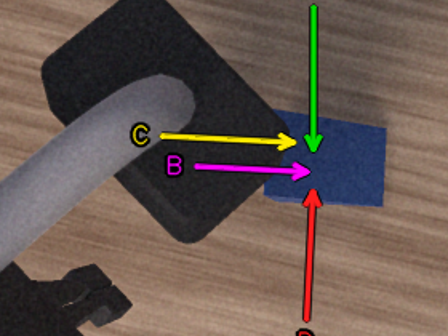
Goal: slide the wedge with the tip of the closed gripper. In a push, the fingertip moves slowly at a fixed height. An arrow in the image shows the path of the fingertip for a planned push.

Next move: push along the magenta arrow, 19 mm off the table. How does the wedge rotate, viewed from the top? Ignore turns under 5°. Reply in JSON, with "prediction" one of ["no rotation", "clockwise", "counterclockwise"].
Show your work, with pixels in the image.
The push goes from (196, 166) to (307, 171).
In the image, it goes mostly right.
The center of mass is at (313, 161).
The push's line passes below the center of mass.
Pushing right, below the center of mass, turns it counterclockwise.
Answer: {"prediction": "counterclockwise"}
